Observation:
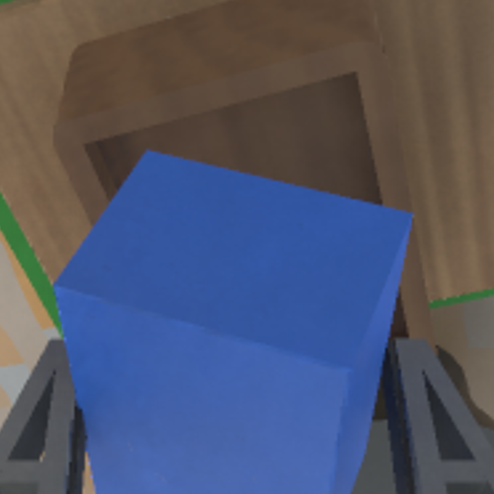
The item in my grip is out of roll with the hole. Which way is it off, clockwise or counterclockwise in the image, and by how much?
Clockwise, by 17°.
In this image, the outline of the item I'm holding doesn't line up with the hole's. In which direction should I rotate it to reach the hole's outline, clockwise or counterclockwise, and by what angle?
Counterclockwise, 17°.
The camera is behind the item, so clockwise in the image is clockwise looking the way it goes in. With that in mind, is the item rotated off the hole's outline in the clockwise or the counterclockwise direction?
It's rotated off in the clockwise direction.
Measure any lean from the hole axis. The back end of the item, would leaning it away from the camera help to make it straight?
No
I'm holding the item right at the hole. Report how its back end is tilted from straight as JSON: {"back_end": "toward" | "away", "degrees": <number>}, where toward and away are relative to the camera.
{"back_end": "away", "degrees": 3}
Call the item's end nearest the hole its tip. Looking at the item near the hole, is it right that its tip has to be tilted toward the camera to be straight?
No
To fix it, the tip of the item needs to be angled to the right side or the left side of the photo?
It needs to be angled to the left side.
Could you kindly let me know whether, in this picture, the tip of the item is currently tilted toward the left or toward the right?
The tip is tilted toward the right.
